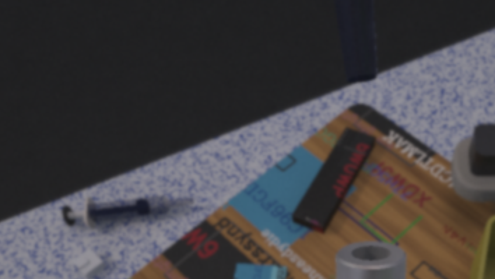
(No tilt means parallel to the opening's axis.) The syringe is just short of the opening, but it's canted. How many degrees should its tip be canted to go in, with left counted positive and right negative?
+6°

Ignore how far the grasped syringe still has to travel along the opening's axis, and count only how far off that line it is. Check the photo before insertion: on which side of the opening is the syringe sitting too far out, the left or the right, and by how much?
The left, 1.2 mm

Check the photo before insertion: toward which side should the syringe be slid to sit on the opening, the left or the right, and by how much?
The right, 1.2 mm

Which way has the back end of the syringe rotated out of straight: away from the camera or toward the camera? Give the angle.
Toward the camera, 9°

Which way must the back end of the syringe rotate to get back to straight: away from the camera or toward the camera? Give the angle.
Away from the camera, 9°
